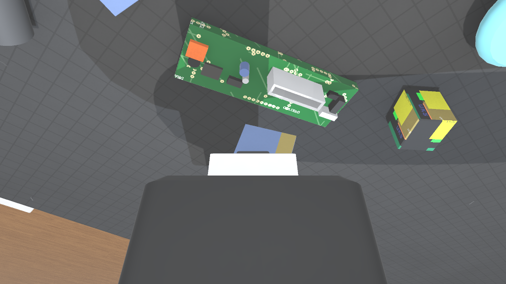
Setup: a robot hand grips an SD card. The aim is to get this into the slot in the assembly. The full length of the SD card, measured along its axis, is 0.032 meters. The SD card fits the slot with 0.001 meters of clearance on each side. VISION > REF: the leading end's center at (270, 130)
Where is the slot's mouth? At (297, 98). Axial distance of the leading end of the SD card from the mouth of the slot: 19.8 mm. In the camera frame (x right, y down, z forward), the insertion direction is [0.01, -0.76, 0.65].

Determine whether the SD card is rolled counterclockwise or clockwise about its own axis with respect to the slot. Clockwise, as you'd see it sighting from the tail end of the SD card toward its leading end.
counterclockwise
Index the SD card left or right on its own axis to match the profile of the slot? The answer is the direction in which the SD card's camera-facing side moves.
right
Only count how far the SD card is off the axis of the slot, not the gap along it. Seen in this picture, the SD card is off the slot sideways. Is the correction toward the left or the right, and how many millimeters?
Toward the right, 14 mm
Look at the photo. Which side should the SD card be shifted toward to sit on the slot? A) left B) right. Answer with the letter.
B
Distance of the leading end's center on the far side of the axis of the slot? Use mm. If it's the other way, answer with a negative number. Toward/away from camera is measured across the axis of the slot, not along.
1
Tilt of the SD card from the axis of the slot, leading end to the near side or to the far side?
near side
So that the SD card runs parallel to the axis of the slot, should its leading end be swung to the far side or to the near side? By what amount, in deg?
4° to the far side
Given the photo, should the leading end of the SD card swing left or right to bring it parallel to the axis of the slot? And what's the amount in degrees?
18° left
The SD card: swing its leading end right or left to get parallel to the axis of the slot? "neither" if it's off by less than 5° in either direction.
left
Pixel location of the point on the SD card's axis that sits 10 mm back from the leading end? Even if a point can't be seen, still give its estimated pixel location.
(264, 148)
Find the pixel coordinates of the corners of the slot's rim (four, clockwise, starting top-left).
(275, 87), (321, 103), (317, 108), (271, 93)
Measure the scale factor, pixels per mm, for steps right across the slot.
2.0
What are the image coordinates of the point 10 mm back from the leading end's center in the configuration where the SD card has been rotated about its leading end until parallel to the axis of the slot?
(271, 147)
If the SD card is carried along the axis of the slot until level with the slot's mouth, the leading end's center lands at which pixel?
(269, 102)
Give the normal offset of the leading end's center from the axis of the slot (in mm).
14
